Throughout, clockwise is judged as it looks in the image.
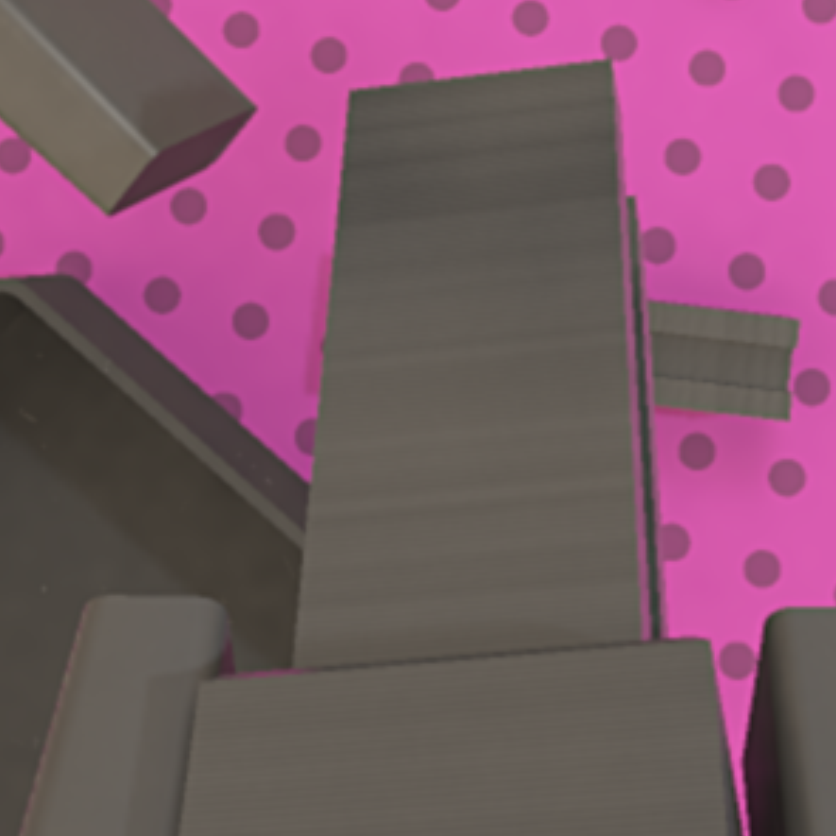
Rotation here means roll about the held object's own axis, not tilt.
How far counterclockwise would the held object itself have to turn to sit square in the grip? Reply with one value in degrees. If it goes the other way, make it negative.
-10
